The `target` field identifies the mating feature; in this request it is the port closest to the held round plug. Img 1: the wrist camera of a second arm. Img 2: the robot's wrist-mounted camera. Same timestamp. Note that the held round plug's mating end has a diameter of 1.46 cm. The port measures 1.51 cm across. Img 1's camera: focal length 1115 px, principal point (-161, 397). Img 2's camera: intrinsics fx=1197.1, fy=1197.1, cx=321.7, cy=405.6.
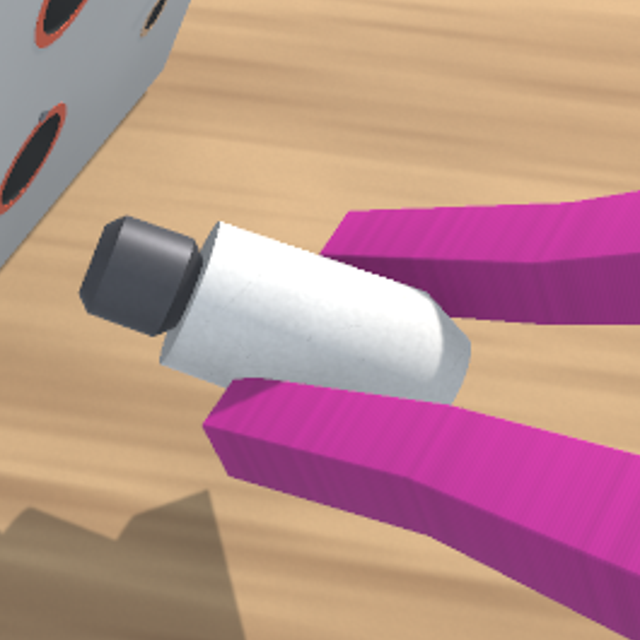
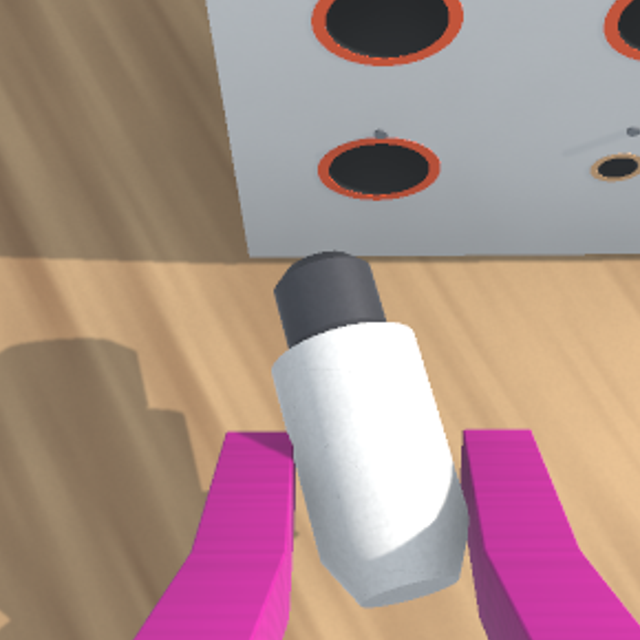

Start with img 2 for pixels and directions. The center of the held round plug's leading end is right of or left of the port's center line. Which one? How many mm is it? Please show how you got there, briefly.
Leading end at (318, 268), port at (378, 170)
Gap along the axis ≈ 16.1 mm
Pushed straight in, it lands at (318, 170)
Its miss has a component of 60.3 px left
Scale that way ≈ 6.67 px/mm
Offset = 60.3 / 6.67 = 9.0 mm
So: 9.0 mm left
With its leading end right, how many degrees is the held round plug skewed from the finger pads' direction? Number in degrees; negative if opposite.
-14
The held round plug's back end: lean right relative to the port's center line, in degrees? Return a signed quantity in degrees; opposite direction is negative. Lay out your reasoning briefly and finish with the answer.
Leading end at (318, 268)
30 mm back along its center line: (372, 459)
If it were straight, that would be at (319, 466)
The difference has a component of 53.8 px right
At about 7.26 px/mm, that's 53.8 / 7.26 = 7.4 mm
Its back end leans asin(7.4 / 30) = 14° that way, so its leading end points left
So: +14
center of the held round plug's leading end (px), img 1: (91, 259)
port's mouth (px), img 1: (30, 160)
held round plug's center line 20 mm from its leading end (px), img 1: (231, 308)
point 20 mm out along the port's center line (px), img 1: (148, 230)
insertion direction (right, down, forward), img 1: [-0.79, -0.55, 0.25]
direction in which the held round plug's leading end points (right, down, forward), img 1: [-0.92, -0.36, 0.16]
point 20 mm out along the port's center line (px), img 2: (381, 292)
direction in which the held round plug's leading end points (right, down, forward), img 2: [-0.25, -0.92, 0.32]
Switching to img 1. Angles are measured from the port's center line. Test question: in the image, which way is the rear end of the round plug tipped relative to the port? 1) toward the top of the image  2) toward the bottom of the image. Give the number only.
1
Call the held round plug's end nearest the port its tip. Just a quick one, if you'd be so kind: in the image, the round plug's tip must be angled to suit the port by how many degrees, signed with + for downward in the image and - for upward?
-12°
